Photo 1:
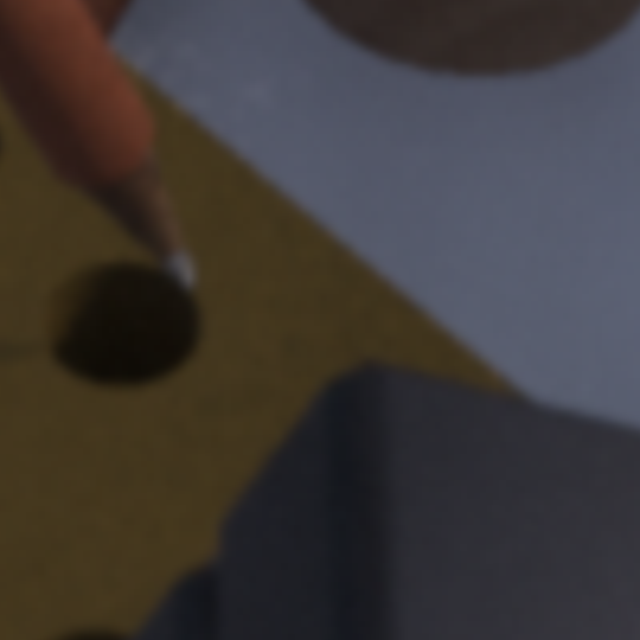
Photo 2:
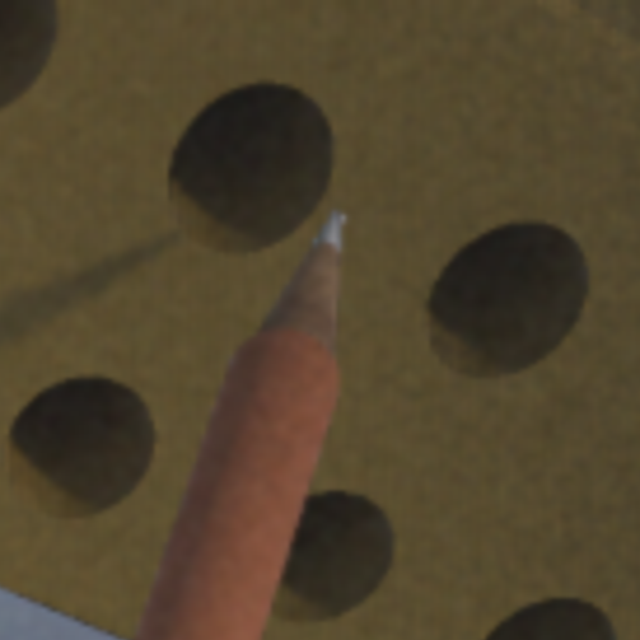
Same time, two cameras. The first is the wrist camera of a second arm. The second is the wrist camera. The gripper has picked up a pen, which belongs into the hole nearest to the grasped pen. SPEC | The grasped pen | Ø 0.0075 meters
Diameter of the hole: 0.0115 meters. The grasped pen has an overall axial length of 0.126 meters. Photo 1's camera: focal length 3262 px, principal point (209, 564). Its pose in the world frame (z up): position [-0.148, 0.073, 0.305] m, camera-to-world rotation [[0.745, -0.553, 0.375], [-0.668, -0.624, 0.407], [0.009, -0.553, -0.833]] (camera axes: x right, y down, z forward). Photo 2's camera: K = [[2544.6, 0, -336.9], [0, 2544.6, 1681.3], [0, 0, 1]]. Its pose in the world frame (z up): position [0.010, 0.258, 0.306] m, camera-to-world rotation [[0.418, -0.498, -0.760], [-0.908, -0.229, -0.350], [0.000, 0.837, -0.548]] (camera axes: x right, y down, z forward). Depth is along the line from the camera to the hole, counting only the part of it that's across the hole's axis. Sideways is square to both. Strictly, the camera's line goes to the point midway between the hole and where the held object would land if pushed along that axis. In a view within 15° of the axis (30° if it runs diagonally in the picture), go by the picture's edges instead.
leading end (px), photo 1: (188, 282)
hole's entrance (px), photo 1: (122, 323)
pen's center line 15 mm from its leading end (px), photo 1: (107, 154)
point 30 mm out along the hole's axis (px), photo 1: (116, 35)
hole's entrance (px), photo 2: (250, 170)
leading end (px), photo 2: (336, 217)
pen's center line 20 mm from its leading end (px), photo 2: (270, 418)
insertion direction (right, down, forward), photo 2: [0.00, -0.84, 0.55]
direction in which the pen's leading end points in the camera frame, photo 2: [0.32, -0.87, 0.37]
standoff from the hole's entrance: 6.9 mm
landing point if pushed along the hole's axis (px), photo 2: (322, 165)
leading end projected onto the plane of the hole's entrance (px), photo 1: (187, 342)

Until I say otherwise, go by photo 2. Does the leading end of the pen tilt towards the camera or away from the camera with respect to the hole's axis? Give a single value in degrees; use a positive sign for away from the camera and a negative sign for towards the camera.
-1

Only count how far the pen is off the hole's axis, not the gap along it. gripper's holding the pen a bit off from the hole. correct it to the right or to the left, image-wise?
to the left

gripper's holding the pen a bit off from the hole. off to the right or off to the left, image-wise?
to the right

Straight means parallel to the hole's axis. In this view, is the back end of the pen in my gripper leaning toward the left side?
Yes

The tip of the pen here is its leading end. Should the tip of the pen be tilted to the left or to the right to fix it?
The tip should be tilted to the left.

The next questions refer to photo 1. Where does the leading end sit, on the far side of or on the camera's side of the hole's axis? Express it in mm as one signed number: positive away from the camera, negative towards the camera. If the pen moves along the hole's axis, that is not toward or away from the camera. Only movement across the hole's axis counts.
-1.7

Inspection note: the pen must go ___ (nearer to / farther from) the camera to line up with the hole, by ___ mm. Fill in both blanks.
Farther from, 1.7 mm
